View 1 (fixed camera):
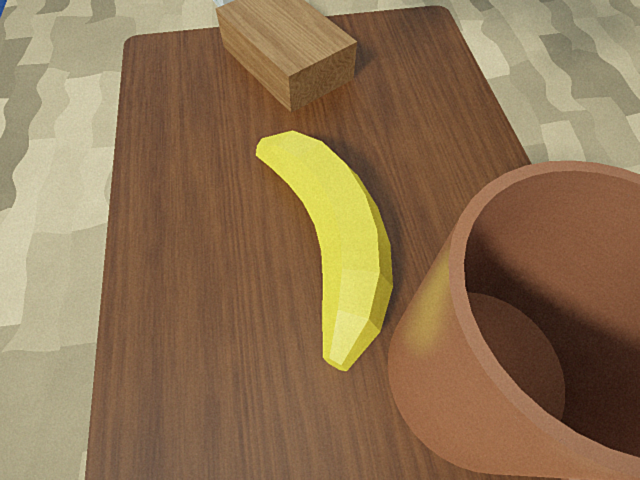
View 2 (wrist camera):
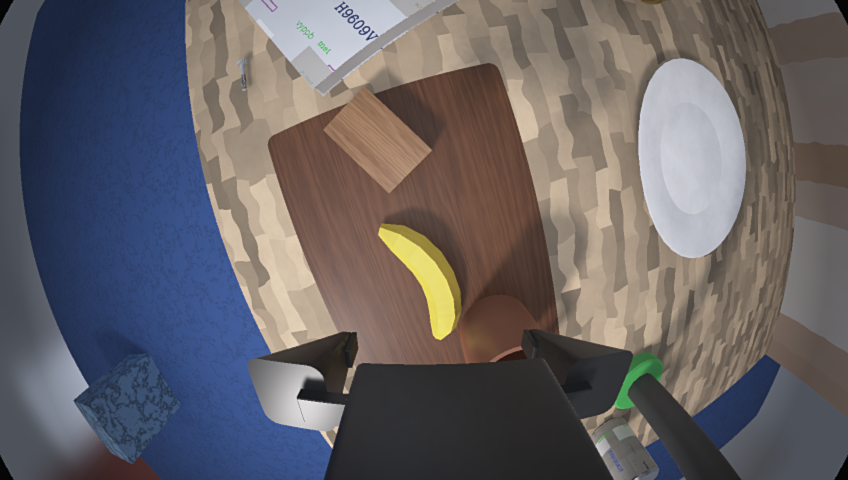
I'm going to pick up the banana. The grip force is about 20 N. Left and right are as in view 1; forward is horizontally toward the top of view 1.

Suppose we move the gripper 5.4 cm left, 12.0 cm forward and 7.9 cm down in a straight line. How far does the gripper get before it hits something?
All the way
